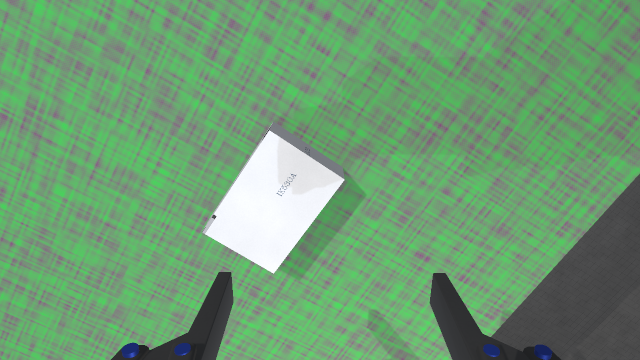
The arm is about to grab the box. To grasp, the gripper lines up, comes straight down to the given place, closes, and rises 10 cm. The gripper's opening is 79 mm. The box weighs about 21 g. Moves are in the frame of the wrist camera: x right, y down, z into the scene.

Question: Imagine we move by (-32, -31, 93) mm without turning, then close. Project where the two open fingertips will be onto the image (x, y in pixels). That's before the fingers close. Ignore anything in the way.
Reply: (212, 198) and (339, 199)

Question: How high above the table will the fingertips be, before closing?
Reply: 6 mm

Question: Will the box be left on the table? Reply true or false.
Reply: false

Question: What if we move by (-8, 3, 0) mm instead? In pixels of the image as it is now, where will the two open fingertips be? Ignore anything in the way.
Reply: (211, 294) and (410, 295)

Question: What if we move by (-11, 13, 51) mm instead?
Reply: (231, 288) and (383, 289)

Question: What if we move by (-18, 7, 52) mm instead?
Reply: (219, 274) and (370, 275)

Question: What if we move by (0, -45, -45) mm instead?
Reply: (199, 171) and (472, 173)

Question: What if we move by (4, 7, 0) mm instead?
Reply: (241, 306) and (440, 307)

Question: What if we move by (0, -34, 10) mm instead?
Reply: (237, 201) and (425, 202)

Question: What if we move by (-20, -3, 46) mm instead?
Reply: (212, 258) and (368, 259)
